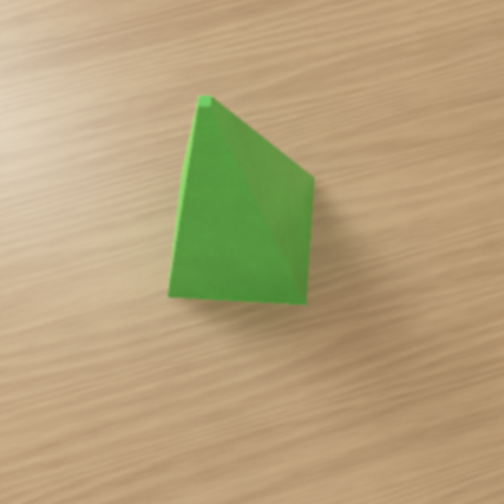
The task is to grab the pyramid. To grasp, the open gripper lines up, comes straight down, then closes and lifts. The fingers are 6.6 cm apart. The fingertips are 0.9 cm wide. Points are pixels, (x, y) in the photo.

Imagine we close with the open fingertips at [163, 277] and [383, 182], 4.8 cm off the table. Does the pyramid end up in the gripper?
No.
